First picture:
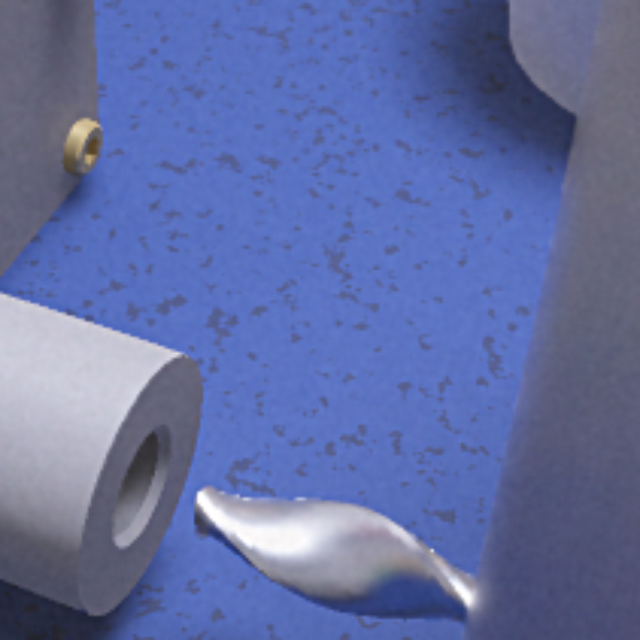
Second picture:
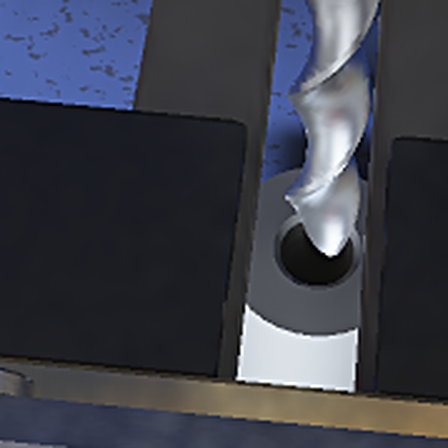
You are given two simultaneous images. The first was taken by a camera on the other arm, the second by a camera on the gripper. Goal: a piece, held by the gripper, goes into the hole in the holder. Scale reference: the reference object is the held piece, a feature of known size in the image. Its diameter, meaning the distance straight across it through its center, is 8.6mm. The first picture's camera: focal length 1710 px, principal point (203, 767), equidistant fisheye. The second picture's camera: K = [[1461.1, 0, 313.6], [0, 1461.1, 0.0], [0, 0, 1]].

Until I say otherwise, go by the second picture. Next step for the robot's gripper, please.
It's lined up and straight, so push it straight in.
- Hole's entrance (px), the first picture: (143, 486)
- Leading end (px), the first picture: (207, 511)
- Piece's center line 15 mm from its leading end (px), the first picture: (380, 569)
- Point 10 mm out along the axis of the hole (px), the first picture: (253, 527)
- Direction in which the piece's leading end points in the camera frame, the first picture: [-0.91, -0.34, 0.23]
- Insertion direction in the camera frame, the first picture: [-0.90, -0.37, 0.21]
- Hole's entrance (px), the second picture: (317, 248)
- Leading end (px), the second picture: (320, 225)
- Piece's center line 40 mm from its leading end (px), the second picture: (331, 37)
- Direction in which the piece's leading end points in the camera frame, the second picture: [-0.02, 0.58, 0.82]
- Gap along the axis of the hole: 5.9 mm
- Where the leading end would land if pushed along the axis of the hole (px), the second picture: (318, 248)
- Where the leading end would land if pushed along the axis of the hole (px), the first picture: (142, 487)
